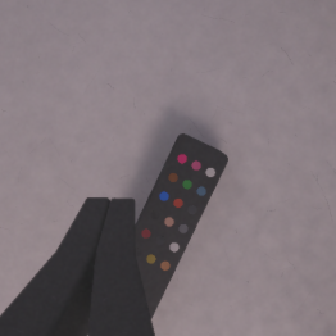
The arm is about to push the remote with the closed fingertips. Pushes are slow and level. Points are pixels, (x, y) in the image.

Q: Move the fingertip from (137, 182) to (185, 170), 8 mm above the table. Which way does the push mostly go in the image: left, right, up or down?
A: right

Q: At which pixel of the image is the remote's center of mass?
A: (162, 230)

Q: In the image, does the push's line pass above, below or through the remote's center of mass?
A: Above it

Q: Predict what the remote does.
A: It slides, and turns clockwise by about 20° (seen from above).
